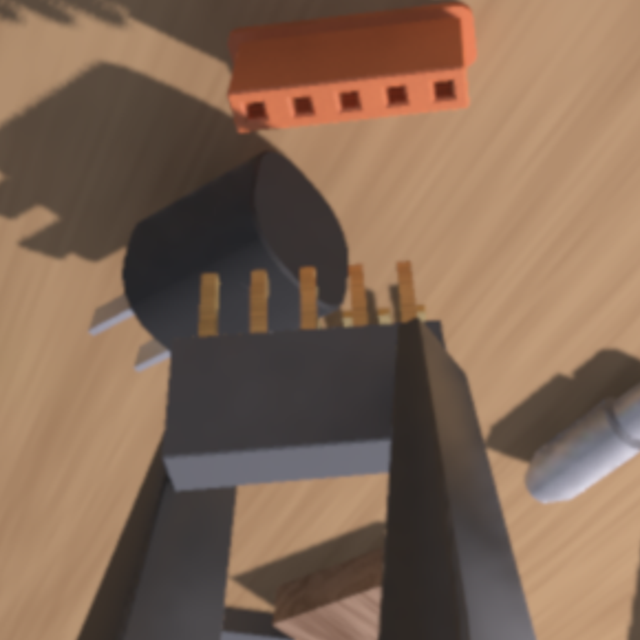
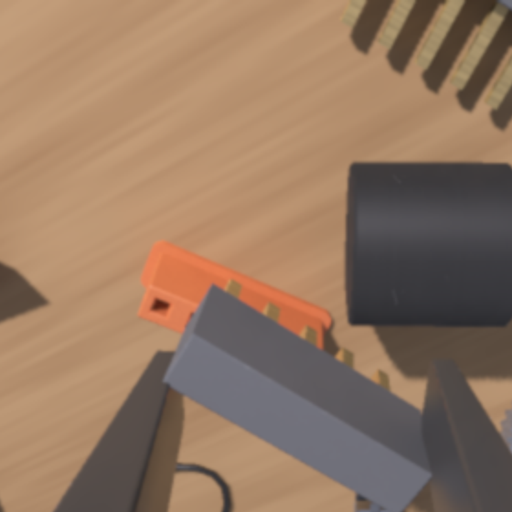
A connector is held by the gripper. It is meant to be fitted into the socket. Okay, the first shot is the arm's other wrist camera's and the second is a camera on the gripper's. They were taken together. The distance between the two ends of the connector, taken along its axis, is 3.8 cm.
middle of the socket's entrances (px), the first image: [348, 101]
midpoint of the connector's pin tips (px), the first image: [307, 272]
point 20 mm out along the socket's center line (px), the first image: [342, 172]
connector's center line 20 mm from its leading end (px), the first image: [311, 366]
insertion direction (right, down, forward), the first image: [-0.02, -0.71, 0.71]
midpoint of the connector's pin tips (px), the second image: [308, 332]
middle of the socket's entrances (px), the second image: [232, 337]
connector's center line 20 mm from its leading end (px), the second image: [305, 379]
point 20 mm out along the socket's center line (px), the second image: [224, 388]
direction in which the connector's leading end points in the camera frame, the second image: [0.03, -0.49, 0.87]
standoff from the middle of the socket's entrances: 21 mm
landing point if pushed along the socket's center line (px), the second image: [308, 282]
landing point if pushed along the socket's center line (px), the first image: [316, 195]
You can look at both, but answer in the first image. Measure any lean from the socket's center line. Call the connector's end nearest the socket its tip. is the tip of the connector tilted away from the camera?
no
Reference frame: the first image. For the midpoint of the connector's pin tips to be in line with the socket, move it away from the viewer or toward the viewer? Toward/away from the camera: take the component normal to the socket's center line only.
toward
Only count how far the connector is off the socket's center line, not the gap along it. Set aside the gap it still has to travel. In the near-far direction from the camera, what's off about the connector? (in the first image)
It's too far from the camera.
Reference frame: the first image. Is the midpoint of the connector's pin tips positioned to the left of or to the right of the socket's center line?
left
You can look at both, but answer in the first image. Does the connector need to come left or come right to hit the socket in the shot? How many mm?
Right, 4 mm
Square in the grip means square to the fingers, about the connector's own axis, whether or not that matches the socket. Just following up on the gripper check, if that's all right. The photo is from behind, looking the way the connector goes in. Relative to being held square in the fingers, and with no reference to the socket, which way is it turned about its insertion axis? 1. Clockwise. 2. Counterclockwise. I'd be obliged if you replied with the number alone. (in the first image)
1
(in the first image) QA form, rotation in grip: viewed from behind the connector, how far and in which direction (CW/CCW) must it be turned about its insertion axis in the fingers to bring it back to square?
31° CCW
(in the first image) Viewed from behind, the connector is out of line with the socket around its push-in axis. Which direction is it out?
Clockwise
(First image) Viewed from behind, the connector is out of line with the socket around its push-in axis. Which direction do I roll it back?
Counterclockwise
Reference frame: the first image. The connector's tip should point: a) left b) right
b
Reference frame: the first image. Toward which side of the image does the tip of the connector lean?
Left
